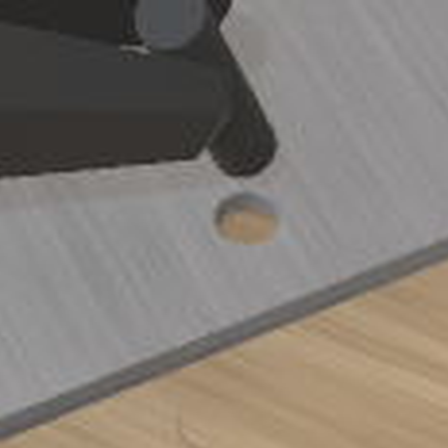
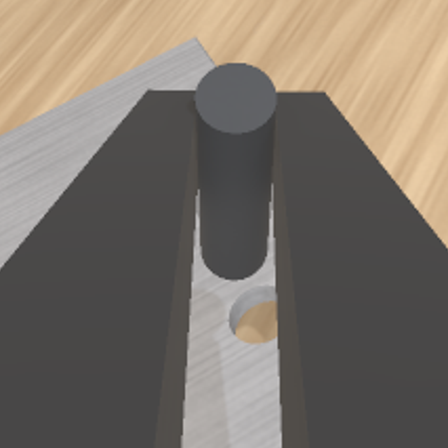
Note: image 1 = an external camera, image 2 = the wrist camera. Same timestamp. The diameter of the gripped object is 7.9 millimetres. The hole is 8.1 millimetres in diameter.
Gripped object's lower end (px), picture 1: x=245, y=147
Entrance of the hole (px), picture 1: x=246, y=218
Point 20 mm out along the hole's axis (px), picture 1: x=245, y=104
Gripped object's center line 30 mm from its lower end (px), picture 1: x=175, y=25
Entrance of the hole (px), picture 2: x=260, y=313
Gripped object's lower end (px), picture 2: x=234, y=247
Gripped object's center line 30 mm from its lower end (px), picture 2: x=235, y=110
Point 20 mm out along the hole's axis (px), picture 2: x=217, y=205
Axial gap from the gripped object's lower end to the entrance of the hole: 13 mm
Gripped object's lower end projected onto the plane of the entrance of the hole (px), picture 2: x=260, y=314
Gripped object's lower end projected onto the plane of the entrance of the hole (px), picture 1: x=245, y=218
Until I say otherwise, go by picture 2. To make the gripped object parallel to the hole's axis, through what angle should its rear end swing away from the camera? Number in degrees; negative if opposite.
18.4
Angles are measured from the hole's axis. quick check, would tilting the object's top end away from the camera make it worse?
no
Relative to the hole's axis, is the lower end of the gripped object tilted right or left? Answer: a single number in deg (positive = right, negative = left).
-9.6
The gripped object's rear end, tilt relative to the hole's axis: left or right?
Right
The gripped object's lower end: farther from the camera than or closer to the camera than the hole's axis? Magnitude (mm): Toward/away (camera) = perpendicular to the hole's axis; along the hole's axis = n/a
0 mm
